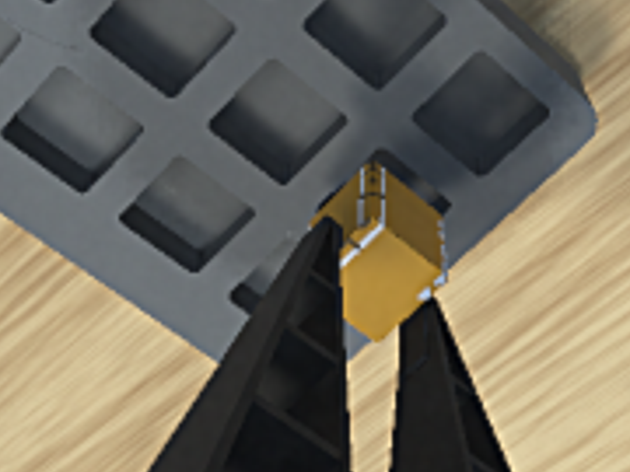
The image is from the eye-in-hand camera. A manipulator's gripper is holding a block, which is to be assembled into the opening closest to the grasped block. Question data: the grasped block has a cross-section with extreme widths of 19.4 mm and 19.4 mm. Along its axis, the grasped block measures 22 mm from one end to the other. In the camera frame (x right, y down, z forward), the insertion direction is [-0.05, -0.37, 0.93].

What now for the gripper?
Shift the block 1.7 mm to the right and 2.3 mm away from the viewer. Then slide it straight in.
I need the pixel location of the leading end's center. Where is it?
(375, 219)
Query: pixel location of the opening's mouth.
(384, 207)
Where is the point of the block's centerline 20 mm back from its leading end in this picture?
(374, 276)
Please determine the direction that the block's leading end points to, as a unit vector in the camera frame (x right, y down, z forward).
[-0.05, -0.37, 0.93]
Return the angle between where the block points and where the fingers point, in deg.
0°
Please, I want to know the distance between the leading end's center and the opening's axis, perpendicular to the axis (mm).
2.8 mm
